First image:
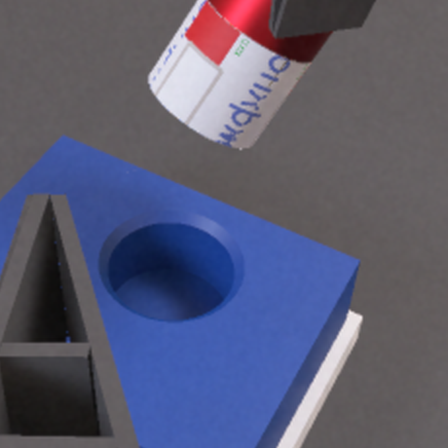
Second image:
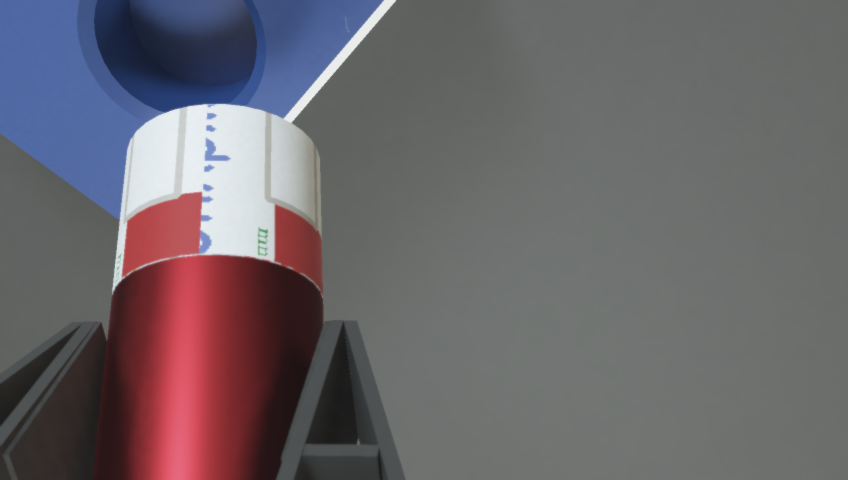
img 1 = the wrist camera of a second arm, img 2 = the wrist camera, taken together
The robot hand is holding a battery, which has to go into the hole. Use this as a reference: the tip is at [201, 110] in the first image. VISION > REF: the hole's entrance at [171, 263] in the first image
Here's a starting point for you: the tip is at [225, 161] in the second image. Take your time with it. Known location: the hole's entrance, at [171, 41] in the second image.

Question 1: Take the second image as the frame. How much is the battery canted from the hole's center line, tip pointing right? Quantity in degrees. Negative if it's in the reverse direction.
-8
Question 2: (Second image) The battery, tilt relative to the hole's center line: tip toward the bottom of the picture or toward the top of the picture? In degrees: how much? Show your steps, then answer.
Tip at [225, 161]
30 mm back along its center line: [217, 363]
If it were straight, that would be at [150, 269]
The difference has a component of 116.4 px toward the bottom of the picture
At about 7.34 px/mm, that's 116.4 / 7.34 = 15.9 mm
Its back end leans asin(15.9 / 30) = 32° that way, so its tip points toward the top of the picture
Answer: 32° up
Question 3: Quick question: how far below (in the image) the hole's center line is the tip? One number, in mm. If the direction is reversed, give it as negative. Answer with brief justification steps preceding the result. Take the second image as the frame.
Tip at [225, 161], hole at [171, 41]
Gap along the axis ≈ 28.3 mm
Pushed straight in, it lands at [272, 93]
Its miss has a component of 50.5 px toward the bottom of the picture
Scale that way ≈ 5.95 px/mm
Offset = 50.5 / 5.95 = 8.5 mm
Answer: 8.5
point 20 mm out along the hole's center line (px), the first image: [175, 197]
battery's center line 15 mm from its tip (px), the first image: [240, 52]
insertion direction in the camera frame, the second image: [0.08, -0.47, 0.88]
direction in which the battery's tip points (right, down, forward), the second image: [-0.08, -0.86, 0.50]
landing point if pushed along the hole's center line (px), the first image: [193, 204]
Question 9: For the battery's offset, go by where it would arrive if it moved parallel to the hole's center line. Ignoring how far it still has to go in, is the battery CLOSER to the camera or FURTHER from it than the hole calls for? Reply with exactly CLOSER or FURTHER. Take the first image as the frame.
FURTHER
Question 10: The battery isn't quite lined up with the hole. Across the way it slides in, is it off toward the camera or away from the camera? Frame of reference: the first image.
away
